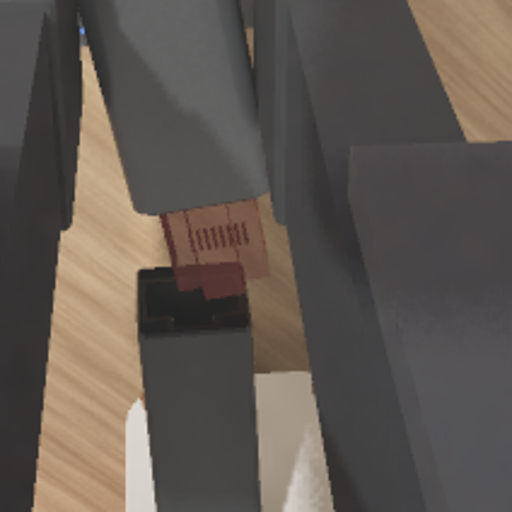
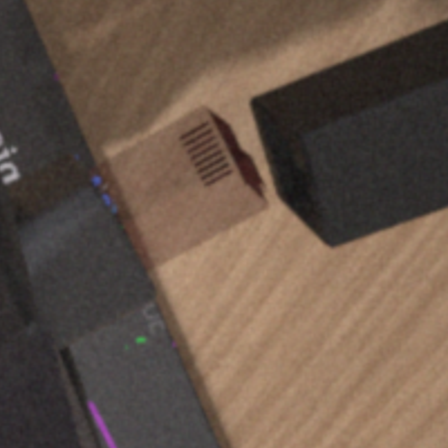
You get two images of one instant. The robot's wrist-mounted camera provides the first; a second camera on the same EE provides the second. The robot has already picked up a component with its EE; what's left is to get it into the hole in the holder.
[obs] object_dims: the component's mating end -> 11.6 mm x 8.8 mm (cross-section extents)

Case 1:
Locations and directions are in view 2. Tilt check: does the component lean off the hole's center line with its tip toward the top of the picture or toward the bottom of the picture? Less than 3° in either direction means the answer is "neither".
up
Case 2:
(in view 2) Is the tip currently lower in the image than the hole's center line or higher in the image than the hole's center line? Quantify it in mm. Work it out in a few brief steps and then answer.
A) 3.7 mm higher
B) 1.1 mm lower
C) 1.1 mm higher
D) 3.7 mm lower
Tip at (237, 154), hole at (286, 171)
Gap along the axis ≈ 4.4 mm
Pushed straight in, it lands at (277, 139)
Its miss has a component of 33.4 px toward the top of the picture
Scale that way ≈ 9.14 px/mm
Offset = 33.4 / 9.14 = 3.7 mm
So: A
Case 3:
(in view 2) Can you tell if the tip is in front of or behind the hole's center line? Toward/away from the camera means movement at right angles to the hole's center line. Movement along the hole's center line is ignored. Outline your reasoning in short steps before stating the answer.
View 2: tip at (237, 154), hole at (286, 171)
View 1: tip at (223, 267), hole at (191, 296)
Let g be the gap along the axis, d the offset away from view 2's camera, and s the offset downward in view 2
s ≈ -3.7 mm
In view 2 it looks 3.8 mm out along the axis: 0.97 g + 0.24 d = 3.8
In view 1 it looks 4.2 mm across the axis (right is positive): -0.49 d - 0.87 s = 4.2
Solving: g = 4.4 mm, d = -2.0 mm
So: in front
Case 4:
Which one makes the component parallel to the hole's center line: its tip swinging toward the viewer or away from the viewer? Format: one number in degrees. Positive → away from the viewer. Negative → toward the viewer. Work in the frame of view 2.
1
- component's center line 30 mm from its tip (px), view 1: (177, 75)
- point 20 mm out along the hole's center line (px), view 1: (181, 167)
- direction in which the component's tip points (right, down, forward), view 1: [0.22, 0.84, 0.50]
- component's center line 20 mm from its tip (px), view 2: (76, 243)
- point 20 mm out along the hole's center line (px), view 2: (113, 236)
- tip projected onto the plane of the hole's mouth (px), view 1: (224, 295)
